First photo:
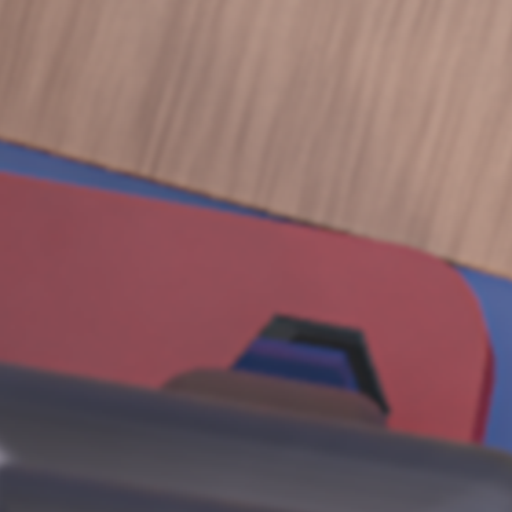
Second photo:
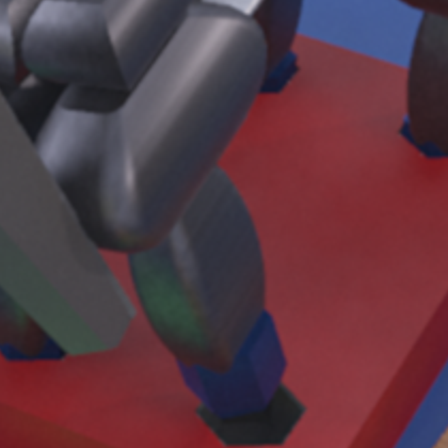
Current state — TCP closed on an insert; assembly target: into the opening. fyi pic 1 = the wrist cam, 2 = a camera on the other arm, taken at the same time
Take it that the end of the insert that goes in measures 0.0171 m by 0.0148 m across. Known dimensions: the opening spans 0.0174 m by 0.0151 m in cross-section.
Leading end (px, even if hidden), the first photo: (292, 412)
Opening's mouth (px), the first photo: (304, 397)
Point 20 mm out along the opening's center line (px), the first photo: (267, 374)
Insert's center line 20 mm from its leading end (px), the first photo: (272, 450)
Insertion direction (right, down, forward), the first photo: [0.03, 0.05, 1.00]
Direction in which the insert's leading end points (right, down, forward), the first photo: [-0.06, -0.21, 0.98]
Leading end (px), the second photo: (240, 387)
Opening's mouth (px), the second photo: (251, 410)
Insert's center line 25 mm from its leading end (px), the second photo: (201, 275)
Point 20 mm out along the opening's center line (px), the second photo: (255, 320)
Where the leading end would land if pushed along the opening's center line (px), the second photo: (240, 405)
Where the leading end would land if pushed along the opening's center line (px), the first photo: (299, 416)
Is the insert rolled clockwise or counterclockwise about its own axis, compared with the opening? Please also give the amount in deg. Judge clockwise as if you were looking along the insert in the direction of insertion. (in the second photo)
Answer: 0°
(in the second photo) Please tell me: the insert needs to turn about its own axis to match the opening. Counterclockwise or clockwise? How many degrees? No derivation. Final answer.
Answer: 0°
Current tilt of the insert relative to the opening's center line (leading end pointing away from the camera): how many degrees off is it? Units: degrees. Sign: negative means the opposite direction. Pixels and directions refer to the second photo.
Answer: 1
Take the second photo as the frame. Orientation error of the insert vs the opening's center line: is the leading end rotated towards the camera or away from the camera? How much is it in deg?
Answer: 1° away
